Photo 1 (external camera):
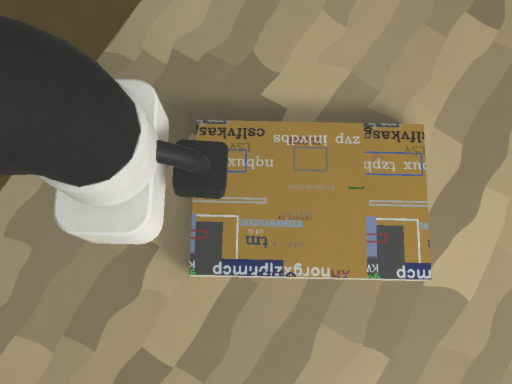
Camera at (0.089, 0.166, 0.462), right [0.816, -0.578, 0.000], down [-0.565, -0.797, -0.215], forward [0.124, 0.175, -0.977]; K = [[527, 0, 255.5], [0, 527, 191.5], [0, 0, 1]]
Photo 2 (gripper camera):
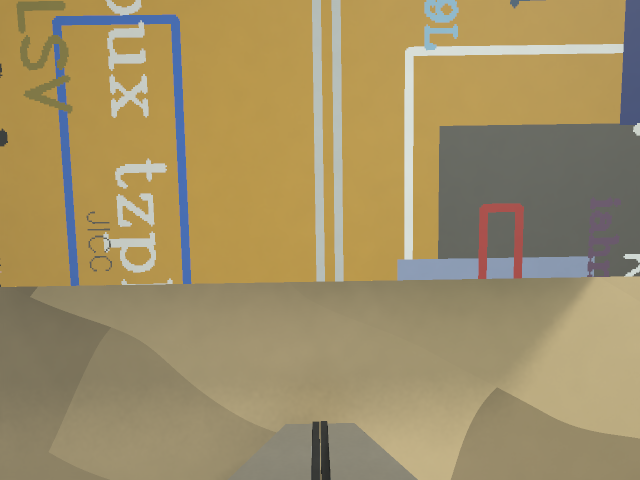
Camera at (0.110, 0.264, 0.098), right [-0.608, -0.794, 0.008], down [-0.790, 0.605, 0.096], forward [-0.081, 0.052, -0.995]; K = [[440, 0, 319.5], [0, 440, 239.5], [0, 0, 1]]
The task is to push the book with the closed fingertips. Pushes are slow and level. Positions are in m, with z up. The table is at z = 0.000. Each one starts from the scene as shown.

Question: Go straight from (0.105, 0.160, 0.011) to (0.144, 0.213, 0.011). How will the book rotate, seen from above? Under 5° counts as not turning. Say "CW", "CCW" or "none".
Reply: CW

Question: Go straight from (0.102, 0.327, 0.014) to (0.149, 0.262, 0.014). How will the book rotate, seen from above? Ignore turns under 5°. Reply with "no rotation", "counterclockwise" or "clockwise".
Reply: no rotation

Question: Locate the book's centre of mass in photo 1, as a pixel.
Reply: (308, 199)

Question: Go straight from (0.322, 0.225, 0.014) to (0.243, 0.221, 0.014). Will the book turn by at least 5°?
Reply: Yes.

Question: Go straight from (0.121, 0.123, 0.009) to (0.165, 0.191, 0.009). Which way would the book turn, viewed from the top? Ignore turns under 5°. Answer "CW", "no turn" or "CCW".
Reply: no turn
